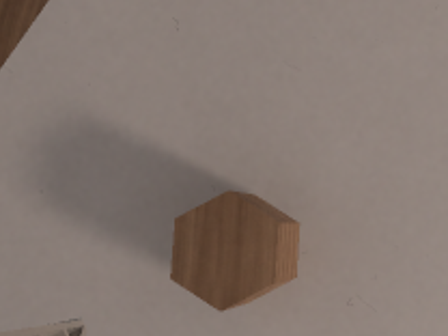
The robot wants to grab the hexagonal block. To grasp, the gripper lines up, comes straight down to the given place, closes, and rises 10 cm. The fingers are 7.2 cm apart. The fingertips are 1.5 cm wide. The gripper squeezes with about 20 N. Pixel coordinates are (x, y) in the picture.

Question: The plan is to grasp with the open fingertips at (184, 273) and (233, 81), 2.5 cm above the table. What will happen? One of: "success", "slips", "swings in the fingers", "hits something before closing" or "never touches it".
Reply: hits something before closing
